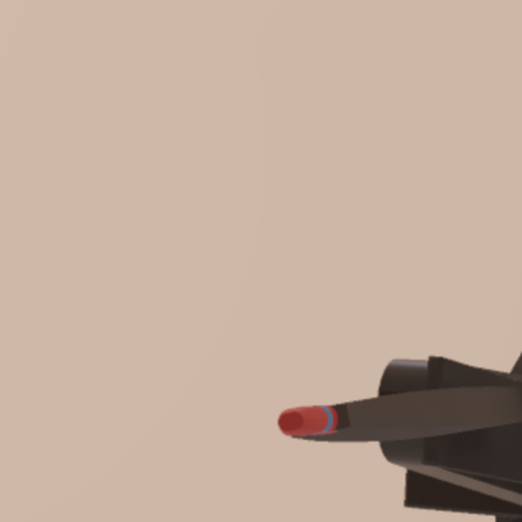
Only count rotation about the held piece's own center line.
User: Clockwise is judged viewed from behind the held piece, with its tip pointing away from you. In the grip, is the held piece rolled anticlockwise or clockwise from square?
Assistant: clockwise

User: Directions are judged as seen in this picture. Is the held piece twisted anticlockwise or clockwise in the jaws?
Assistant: anticlockwise

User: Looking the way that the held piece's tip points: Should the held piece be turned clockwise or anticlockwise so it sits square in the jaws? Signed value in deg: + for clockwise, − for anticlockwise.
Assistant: -13.3

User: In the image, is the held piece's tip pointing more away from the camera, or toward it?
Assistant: toward
